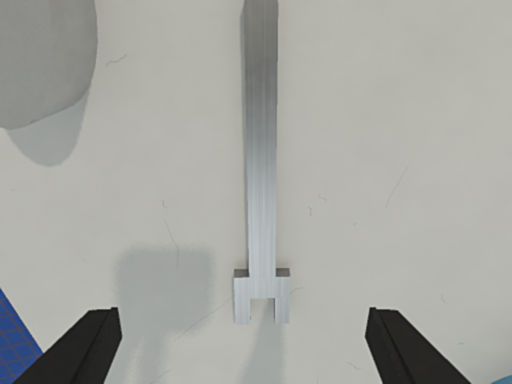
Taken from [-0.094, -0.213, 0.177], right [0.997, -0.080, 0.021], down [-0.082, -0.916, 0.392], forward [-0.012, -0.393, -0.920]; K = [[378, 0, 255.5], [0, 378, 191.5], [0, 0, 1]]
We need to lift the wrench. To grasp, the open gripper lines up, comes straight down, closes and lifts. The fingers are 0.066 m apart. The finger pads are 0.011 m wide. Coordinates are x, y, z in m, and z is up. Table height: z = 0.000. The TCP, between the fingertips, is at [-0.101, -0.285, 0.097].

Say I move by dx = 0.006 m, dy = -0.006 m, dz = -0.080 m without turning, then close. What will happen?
The fingers miss it, and close on air.
